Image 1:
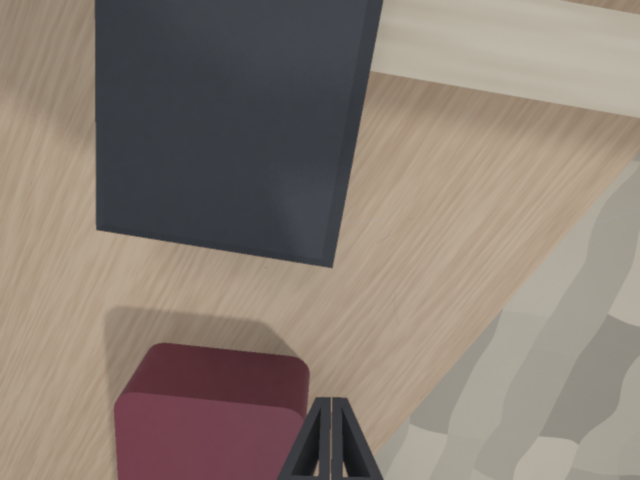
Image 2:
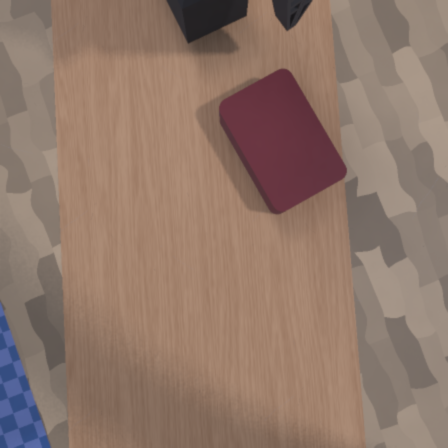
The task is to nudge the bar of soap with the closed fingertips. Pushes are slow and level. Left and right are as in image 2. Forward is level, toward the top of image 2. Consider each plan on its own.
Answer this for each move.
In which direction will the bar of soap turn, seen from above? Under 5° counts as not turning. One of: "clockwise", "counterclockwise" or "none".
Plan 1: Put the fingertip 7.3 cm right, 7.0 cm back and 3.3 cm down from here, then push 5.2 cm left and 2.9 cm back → clockwise
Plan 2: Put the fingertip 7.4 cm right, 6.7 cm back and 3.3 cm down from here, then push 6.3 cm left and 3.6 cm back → clockwise
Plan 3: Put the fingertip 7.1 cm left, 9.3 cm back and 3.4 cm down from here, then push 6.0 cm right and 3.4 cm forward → clockwise
